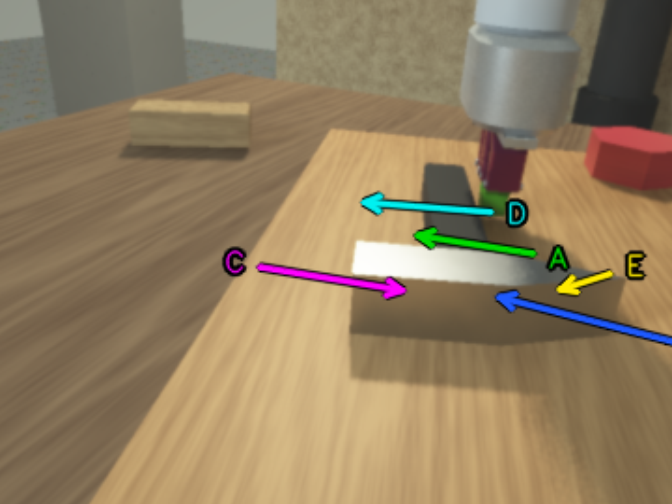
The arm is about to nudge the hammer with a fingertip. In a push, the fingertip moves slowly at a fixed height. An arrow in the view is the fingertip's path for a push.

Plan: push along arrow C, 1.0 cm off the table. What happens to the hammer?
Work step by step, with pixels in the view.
The push goes from [260, 267] to [402, 290].
In the view, it goes mostly right.
The center of mass is at [457, 287]. Projected to the push's height, it's at [456, 297].
The push's line passes through the center of mass.
Pushing right, through the center of mass, slides it with almost no turn.
Answer: It slides along with almost no turn.
